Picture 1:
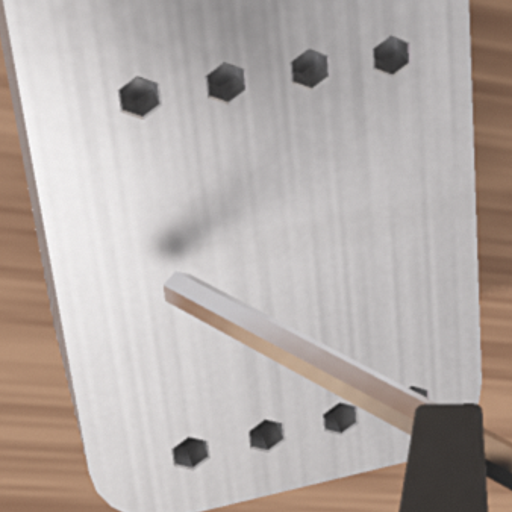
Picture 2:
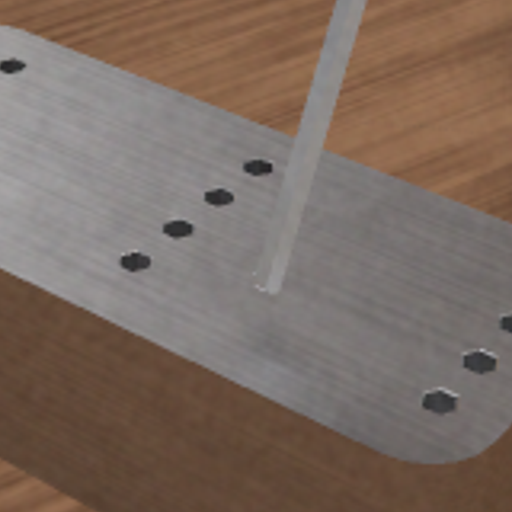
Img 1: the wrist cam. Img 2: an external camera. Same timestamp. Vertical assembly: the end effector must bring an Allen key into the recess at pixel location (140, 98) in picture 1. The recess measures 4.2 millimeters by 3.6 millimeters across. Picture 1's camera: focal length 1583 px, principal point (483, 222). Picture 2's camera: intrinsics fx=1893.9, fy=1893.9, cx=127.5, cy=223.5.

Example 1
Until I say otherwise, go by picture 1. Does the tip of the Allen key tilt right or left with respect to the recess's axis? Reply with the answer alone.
left
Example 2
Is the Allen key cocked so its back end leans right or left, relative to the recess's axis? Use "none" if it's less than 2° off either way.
right
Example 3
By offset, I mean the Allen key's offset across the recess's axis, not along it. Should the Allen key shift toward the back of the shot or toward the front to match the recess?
Toward the front
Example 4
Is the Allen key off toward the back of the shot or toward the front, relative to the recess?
Toward the back
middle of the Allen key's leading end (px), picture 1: (175, 286)
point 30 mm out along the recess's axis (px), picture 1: (200, 236)
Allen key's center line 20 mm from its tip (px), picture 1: (307, 357)
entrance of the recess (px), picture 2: (135, 260)
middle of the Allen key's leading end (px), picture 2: (265, 288)
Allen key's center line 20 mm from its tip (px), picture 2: (314, 122)
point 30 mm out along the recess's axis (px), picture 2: (129, 46)
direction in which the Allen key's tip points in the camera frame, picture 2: [-0.26, 0.94, 0.23]
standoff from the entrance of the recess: 4 mm
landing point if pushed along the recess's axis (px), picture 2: (264, 318)
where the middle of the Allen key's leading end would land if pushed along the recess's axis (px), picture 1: (167, 266)
